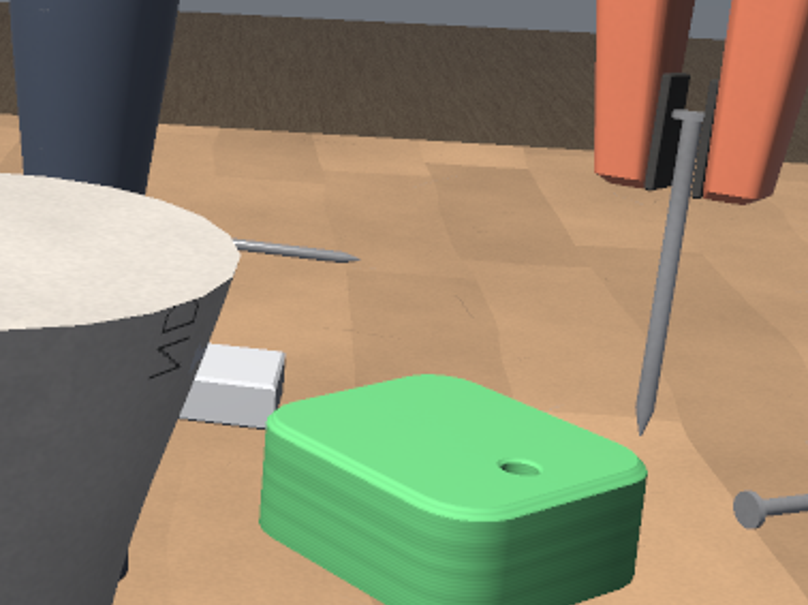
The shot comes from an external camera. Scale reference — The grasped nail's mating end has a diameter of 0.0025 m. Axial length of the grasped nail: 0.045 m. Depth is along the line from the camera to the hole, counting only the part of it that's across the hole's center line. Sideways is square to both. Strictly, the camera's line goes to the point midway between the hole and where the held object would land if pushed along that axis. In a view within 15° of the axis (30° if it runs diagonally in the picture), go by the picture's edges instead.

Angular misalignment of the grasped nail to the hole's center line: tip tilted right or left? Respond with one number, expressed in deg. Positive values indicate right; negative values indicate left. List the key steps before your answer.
Tip at [640, 435]
30 mm back along its center line: [676, 220]
If it were straight, that would be at [668, 224]
The difference has a component of 8.5 px right
At about 8.05 px/mm, that's 8.5 / 8.05 = 1.1 mm
Its upper end leans asin(1.1 / 30) = 2° that way, so its tip points left
Answer: -2
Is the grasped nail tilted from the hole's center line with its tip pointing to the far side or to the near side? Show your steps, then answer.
Tip at [640, 435]
30 mm back along its center line: [676, 220]
If it were straight, that would be at [668, 224]
The difference has a component of 6.9 px to the far side
At about 1.81 px/mm, that's 6.9 / 1.81 = 3.8 mm
Its upper end leans asin(3.8 / 30) = 7° that way, so its tip points to the near side
Answer: near side
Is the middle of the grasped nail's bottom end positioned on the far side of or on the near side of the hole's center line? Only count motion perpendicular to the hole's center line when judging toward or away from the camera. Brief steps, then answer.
Tip at [640, 435], hole at [520, 466]
Gap along the axis ≈ 0.5 mm
Pushed straight in, it lands at [640, 439]
Its miss has a component of 46.1 px to the far side
Scale that way ≈ 2.7 px/mm
Offset = 46.1 / 2.7 = 17.1 mm
Answer: far side
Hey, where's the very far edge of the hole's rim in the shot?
[522, 459]
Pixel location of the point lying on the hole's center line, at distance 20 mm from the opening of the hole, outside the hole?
[537, 322]
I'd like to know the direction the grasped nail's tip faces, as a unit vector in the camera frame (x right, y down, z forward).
[-0.11, 0.98, 0.14]
